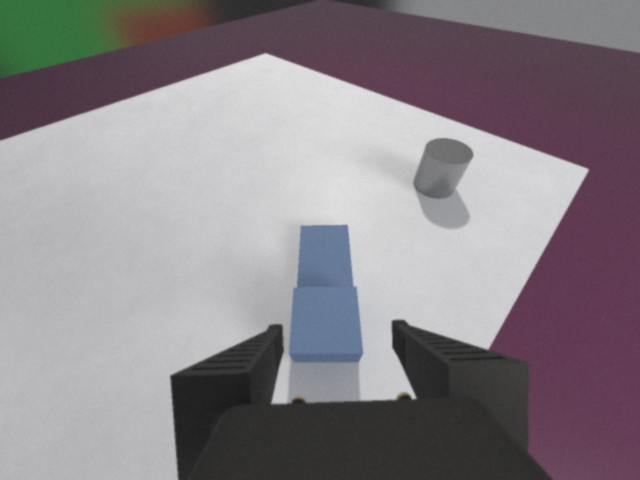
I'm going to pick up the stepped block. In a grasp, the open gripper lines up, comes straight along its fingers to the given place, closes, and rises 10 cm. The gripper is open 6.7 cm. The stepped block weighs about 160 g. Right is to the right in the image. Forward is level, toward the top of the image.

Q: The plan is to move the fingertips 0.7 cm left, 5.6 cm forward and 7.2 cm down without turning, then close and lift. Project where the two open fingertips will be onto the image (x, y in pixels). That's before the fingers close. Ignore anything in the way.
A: [292, 298] and [359, 296]

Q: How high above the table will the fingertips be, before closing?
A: 1.2 cm

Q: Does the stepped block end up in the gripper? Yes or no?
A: Yes
